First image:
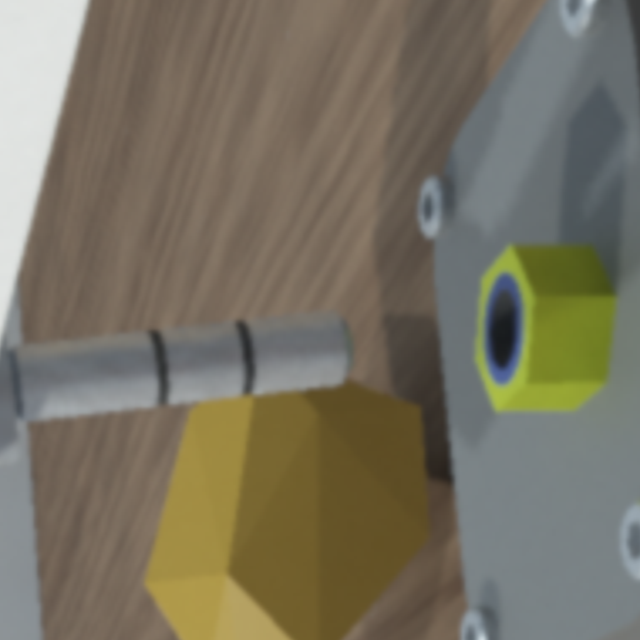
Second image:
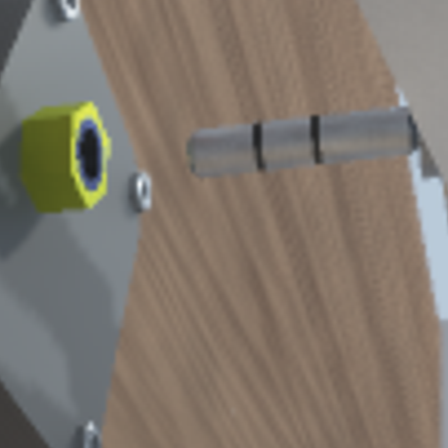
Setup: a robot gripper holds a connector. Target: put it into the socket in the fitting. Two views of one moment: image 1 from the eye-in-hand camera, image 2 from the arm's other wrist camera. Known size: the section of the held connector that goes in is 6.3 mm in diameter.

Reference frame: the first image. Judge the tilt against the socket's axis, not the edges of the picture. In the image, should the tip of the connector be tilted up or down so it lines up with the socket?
down
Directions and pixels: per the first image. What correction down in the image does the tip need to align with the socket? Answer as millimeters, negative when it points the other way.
-1.2
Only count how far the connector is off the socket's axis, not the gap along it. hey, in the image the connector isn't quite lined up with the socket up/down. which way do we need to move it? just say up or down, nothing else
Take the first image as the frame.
up
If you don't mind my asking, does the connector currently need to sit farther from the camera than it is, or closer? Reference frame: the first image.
closer
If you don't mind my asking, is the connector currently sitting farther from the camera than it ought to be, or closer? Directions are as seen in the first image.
farther
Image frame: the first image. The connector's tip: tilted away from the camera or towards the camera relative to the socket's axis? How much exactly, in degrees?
0°
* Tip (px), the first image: (346, 346)
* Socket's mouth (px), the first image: (503, 329)
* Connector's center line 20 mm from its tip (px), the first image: (122, 372)
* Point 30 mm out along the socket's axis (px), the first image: (165, 333)
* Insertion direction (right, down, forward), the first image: [0.99, -0.05, 0.16]
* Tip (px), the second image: (190, 155)
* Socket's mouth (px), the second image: (90, 154)
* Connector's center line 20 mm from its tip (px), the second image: (340, 137)
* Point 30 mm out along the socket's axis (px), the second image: (308, 134)
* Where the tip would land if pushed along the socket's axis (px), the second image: (96, 165)
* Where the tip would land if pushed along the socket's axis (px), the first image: (494, 344)
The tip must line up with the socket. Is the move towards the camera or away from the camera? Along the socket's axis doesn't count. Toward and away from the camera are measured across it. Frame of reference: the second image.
Towards
